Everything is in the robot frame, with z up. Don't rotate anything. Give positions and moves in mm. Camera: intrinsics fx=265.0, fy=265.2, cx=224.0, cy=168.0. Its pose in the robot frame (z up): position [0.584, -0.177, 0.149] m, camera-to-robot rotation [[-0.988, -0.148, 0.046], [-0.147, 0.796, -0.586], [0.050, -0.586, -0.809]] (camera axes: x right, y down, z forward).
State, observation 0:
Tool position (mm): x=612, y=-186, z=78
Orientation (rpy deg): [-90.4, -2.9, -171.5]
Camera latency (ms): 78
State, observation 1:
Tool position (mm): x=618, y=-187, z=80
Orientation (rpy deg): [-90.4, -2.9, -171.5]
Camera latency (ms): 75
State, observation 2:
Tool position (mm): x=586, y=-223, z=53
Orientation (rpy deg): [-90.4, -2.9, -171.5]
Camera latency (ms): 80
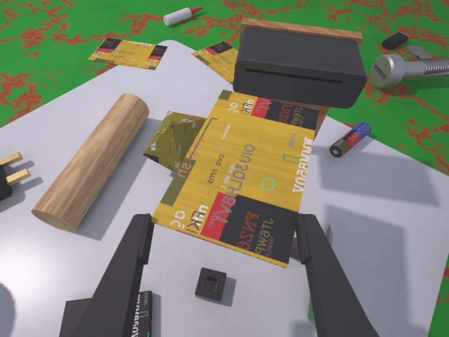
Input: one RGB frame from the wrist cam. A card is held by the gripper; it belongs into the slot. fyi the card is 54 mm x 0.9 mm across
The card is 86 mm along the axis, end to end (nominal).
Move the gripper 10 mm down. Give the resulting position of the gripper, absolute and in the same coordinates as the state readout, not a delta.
x=586, y=-223, z=43
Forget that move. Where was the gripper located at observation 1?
x=618, y=-187, z=80
